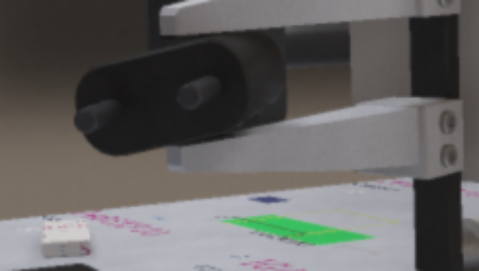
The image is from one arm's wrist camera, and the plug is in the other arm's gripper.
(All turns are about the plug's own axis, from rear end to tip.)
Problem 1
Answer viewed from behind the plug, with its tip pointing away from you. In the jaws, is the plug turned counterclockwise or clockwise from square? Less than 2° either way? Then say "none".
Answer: clockwise
